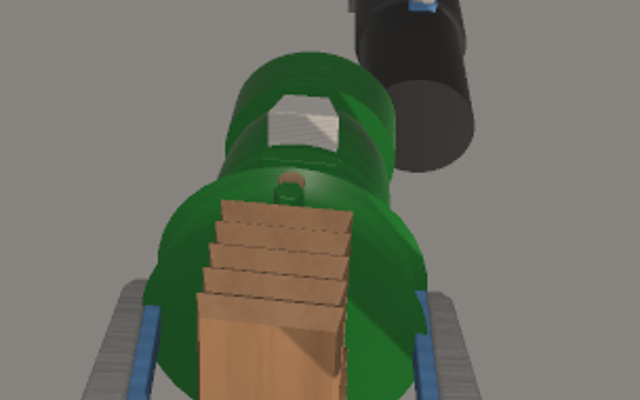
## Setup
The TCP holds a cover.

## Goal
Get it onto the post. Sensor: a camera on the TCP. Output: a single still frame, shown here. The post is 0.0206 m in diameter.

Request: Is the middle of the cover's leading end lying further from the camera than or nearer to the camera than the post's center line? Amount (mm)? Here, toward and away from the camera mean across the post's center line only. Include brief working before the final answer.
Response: Leading end at (314, 120), post at (418, 127)
Gap along the axis ≈ 4.6 mm
Pushed straight on, it lands at (315, 106)
Its miss has a component of 22.1 px nearer to the camera
Scale that way ≈ 4.55 px/mm
Offset = 22.1 / 4.55 = 4.9 mm
=> nearer, 4.9 mm
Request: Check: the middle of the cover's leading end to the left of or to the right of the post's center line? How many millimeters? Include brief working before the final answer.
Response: Leading end at (314, 120), post at (418, 127)
Gap along the axis ≈ 4.6 mm
Pushed straight on, it lands at (315, 106)
Its miss has a component of 102.4 px to the left
Scale that way ≈ 5.46 px/mm
Offset = 102.4 / 5.46 = 18.8 mm
=> left, 18.8 mm
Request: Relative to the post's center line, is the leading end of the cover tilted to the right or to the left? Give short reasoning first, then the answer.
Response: Leading end at (314, 120)
50 mm back along its center line: (283, 323)
If it were straight, that would be at (304, 324)
The difference has a component of 20.6 px to the left
At about 7.18 px/mm, that's 20.6 / 7.18 = 2.9 mm
Its rear end leans asin(2.9 / 50) = 3° that way, so its leading end points to the right
=> right
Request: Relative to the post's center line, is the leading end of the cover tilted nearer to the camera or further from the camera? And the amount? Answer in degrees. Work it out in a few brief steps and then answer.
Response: If it were straight, the cover would be seen about 34° from end-on
It's seen about 34° from end-on
Its rear end leans 34 - 34 = 0°
=> 0°
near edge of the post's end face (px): (418, 79)
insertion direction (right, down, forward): [0.06, -0.45, 0.89]
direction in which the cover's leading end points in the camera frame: [0.12, -0.44, 0.89]
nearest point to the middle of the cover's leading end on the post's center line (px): (419, 141)
